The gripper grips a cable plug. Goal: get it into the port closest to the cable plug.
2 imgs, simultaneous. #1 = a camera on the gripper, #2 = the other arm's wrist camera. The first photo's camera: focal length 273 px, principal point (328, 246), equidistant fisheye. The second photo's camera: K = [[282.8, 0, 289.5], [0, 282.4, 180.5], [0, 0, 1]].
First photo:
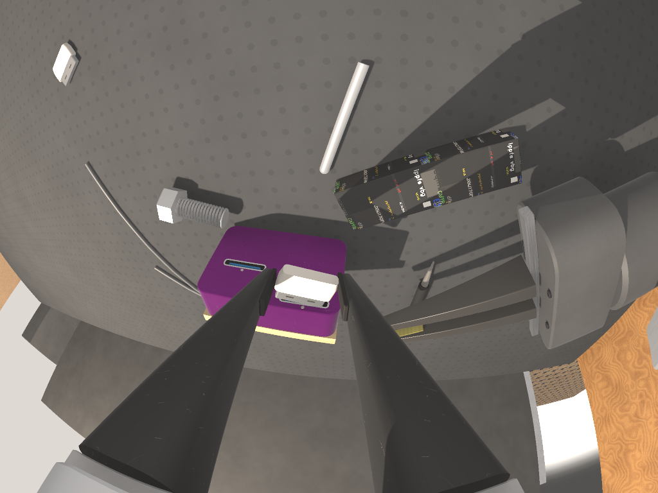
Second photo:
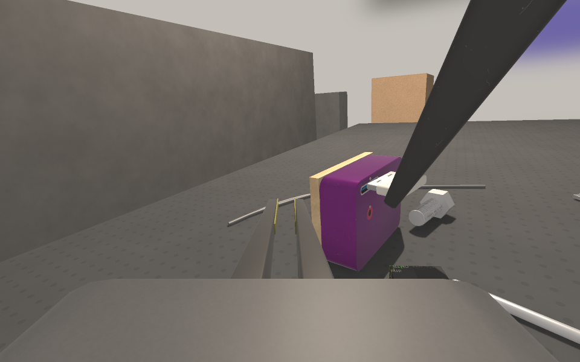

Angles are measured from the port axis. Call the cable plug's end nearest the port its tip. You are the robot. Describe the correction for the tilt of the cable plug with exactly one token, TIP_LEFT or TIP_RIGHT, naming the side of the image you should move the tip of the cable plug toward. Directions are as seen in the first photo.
TIP_RIGHT
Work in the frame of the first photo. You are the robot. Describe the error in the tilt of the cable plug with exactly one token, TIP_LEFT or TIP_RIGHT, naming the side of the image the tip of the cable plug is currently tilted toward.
TIP_LEFT
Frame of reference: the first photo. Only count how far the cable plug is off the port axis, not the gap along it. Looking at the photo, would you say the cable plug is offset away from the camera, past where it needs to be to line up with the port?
No
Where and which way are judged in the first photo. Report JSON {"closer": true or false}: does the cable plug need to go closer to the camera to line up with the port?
{"closer": false}
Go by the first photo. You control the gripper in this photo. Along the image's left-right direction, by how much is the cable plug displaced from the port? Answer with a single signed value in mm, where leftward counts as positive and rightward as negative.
+3.1 mm
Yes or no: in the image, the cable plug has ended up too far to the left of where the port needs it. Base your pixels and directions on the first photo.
Yes
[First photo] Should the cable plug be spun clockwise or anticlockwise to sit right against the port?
clockwise
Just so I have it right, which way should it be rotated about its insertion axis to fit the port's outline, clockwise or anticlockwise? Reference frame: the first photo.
Clockwise
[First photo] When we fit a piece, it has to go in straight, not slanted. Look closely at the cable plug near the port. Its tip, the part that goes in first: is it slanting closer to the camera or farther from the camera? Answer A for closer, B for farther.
B
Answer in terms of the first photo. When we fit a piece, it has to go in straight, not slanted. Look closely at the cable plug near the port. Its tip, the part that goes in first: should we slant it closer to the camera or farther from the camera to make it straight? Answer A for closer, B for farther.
A
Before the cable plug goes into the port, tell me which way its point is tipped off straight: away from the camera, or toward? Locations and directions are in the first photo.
Away
